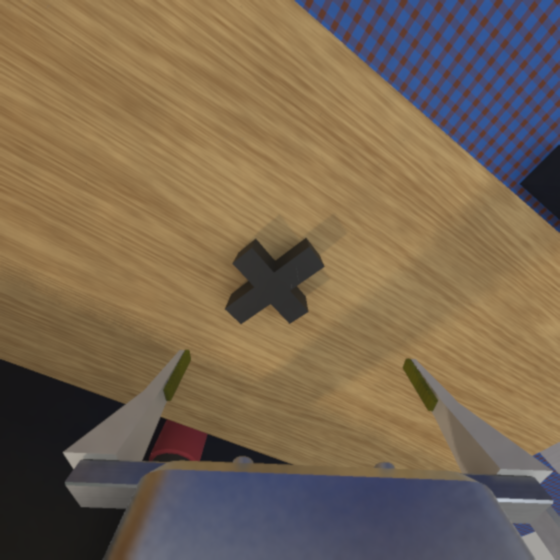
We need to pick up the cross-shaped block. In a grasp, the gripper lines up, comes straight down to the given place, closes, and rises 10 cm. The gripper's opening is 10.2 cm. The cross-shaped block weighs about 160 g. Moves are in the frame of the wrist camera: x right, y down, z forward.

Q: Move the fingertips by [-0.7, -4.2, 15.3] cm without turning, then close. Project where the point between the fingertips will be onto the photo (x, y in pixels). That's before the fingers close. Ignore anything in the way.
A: [281, 276]

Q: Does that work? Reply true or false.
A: true

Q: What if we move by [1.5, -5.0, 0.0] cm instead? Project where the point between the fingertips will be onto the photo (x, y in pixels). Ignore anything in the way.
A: [328, 253]

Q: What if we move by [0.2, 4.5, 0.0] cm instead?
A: [300, 451]
